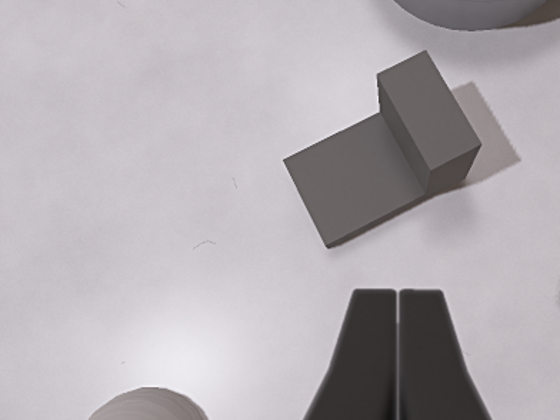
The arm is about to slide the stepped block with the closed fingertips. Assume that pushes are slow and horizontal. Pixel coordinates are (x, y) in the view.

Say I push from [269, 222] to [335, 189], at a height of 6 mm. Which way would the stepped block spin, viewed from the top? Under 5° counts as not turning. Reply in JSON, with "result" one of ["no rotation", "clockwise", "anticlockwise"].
{"result": "no rotation"}
